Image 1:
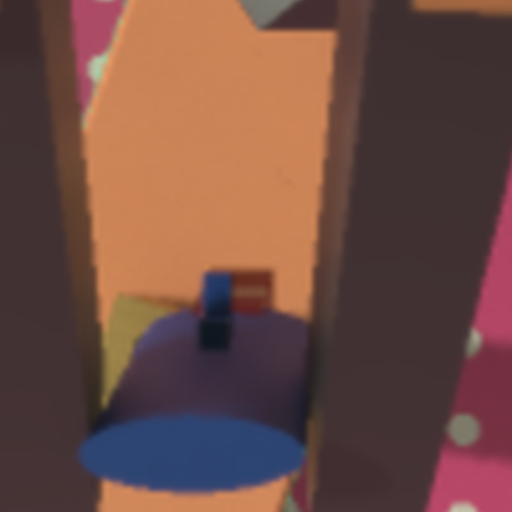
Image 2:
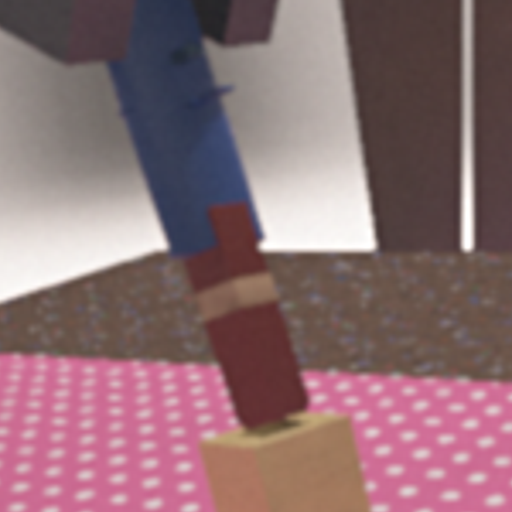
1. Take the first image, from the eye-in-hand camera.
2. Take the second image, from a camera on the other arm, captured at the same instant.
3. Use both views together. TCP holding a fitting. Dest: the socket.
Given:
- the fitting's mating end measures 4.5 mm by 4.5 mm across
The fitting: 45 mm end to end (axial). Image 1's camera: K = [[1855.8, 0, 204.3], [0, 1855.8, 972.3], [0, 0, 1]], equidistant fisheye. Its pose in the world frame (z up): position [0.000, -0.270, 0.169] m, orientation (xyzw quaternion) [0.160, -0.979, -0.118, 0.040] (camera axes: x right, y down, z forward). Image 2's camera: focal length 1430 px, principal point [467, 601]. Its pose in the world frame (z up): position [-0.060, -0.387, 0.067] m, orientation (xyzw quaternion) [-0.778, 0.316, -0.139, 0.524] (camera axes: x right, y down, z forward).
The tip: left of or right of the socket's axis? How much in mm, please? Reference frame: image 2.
right, 0.5 mm
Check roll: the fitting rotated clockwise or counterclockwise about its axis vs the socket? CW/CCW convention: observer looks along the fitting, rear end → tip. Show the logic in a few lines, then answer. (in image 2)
Across its tip, its midline runs from [261, 426] to [293, 416]
Matched to the socket, that would run from [267, 424] to [287, 418]
So it's rolled about 20° counterclockwise
Answer: counterclockwise
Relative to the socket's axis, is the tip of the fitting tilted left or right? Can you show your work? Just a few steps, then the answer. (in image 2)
Tip at [277, 421]
30 mm back along its center line: [156, 55]
If it were straight, that would be at [183, 36]
The difference has a component of 31.1 px left
At about 13.06 px/mm, that's 31.1 / 13.06 = 2.4 mm
Its rear end leans asin(2.4 / 30) = 5° that way, so its tip points right
Answer: right
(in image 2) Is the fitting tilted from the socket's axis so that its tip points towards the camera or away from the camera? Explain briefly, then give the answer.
If it were straight, the fitting would be seen about 80° from end-on
It's seen about 90° from end-on
Its rear end leans 90 - 80 = 10° away from the camera, so its tip points towards the camera
Answer: towards
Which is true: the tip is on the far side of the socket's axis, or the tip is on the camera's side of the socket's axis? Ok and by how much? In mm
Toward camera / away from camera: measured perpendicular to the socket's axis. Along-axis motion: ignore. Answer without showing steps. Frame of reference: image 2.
camera's side, 8.5 mm
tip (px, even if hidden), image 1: [242, 297]
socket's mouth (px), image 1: [160, 377]
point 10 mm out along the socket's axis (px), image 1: [156, 384]
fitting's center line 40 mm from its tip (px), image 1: [200, 428]
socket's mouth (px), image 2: [272, 428]
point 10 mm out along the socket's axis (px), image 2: [245, 315]
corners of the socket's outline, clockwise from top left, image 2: [234, 435], [282, 419], [312, 421], [263, 438]
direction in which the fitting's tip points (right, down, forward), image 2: [0.30, 0.94, 0.16]
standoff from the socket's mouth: 2.0 mm
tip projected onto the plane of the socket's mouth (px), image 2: [283, 444]
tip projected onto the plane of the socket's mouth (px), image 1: [242, 297]
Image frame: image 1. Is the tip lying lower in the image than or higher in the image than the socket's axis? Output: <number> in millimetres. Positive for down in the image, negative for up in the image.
-6.0
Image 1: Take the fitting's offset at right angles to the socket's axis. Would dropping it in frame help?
Yes
